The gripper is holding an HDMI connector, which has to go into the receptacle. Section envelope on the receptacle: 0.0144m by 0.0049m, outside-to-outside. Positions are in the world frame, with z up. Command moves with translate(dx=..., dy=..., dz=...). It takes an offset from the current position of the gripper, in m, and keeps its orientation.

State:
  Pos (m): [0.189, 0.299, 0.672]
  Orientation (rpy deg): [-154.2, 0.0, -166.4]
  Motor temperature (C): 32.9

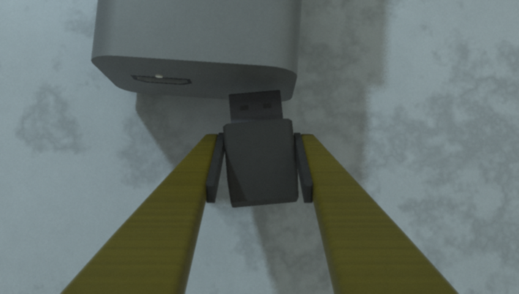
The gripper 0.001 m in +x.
translate(dx=0.001, dy=0.000, dz=0.000)

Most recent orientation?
[-154.2, 0.0, -166.4]
